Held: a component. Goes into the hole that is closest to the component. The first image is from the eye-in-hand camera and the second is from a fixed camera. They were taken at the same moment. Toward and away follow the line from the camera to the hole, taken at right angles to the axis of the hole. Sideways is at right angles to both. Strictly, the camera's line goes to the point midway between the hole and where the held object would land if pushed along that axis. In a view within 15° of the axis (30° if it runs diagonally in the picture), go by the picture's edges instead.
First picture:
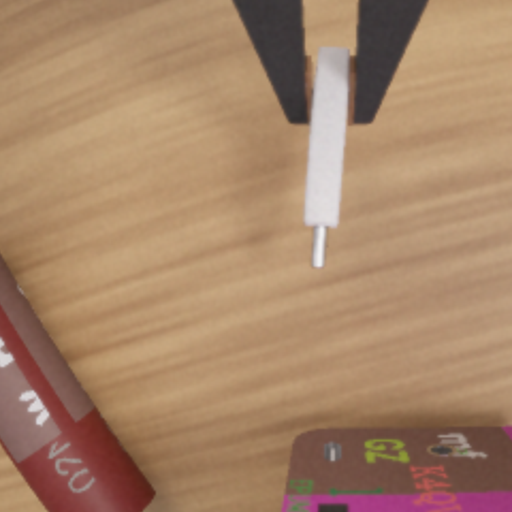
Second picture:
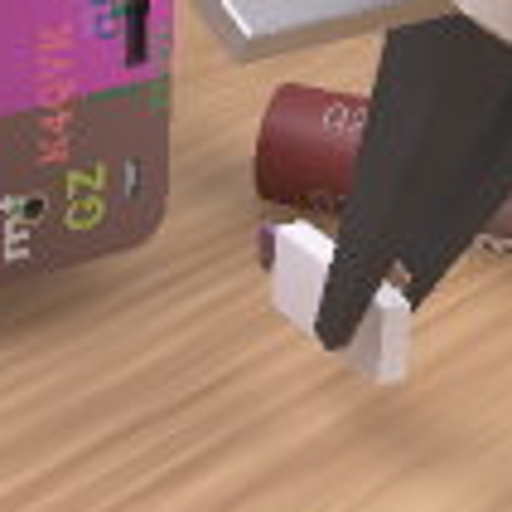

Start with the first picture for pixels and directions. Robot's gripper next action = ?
Tilt the component's back end 4° left, pivoting on its leading end. Shift the component 2.6 mm right and 2.1 mm away from the camera. Then guide it straight in.
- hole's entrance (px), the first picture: [332, 451]
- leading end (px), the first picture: [318, 266]
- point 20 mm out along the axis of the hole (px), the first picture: [332, 346]
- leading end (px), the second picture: [263, 244]
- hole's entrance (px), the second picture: [132, 182]
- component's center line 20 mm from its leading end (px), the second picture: [332, 297]
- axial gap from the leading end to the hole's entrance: 34.4 mm
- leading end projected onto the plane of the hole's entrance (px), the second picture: [144, 167]
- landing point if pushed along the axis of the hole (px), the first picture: [318, 455]

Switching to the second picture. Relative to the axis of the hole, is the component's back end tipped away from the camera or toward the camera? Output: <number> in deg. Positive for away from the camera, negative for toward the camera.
-3
